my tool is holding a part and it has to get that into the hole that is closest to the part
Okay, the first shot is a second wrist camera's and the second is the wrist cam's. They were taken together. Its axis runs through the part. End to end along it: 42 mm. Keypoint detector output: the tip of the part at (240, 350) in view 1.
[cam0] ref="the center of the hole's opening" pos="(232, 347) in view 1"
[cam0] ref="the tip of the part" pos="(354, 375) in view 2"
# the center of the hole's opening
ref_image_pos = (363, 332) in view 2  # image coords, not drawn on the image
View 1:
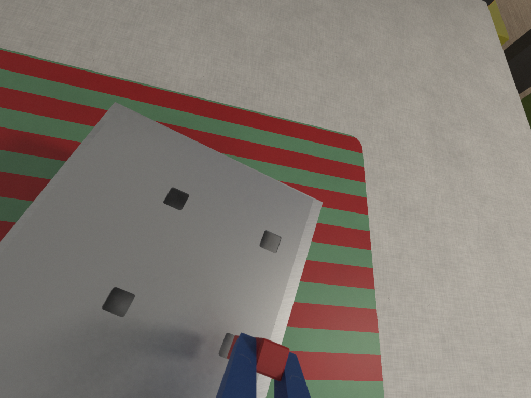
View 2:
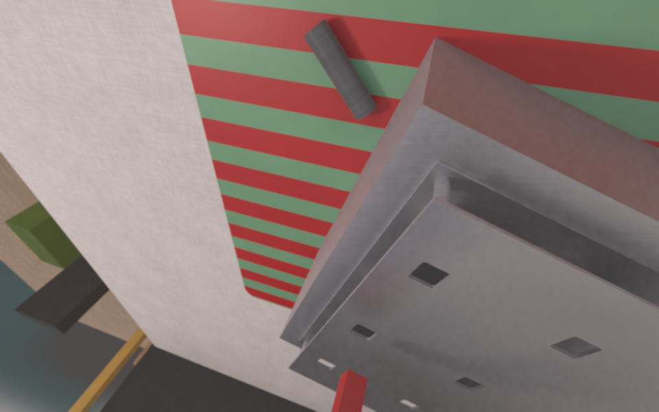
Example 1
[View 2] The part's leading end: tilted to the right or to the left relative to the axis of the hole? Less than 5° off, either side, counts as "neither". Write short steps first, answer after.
Leading end at (354, 375)
10 mm back along its center line: (348, 401)
If it were straight, that would be at (348, 401)
The difference has a component of 0.0 px to the right
At about 2.53 px/mm, that's 0.0 / 2.53 = 0.0 mm
Its tail end leans asin(0.0 / 10) = 0° that way
Answer: neither

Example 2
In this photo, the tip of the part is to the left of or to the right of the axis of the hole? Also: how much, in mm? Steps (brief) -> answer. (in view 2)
Leading end at (354, 375), hole at (363, 332)
Gap along the axis ≈ 20.0 mm
Pushed straight in, it lands at (364, 332)
Its miss has a component of 1.1 px to the right
Scale that way ≈ 2.13 px/mm
Offset = 1.1 / 2.13 = 0.5 mm
Answer: 0.5 mm right

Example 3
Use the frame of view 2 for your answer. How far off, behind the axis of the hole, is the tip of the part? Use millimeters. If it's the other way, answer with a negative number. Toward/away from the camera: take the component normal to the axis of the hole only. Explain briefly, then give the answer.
View 2: leading end at (354, 375), hole at (363, 332)
View 1: leading end at (240, 350), hole at (232, 347)
Let g be the gap along the axis, d the offset away from view 2's camera, and s the offset to the right in view 2
s ≈ 0.5 mm
In view 2 it looks 17.8 mm out along the axis: 0.9 g + 0.44 d = 17.8
In view 1 it looks 0.3 mm across the axis (down is positive): -0.98 d + 0.21 s = 0.3
Solving: g = 19.9 mm, d = -0.2 mm
Answer: -0.2
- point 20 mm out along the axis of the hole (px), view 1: (242, 350)
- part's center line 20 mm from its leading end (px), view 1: (253, 353)
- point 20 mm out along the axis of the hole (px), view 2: (353, 375)
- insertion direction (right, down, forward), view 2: [0.30, -0.62, 0.72]
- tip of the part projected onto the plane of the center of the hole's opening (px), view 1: (231, 347)

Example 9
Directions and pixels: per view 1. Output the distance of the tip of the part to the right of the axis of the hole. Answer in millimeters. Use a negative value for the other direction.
-0.5
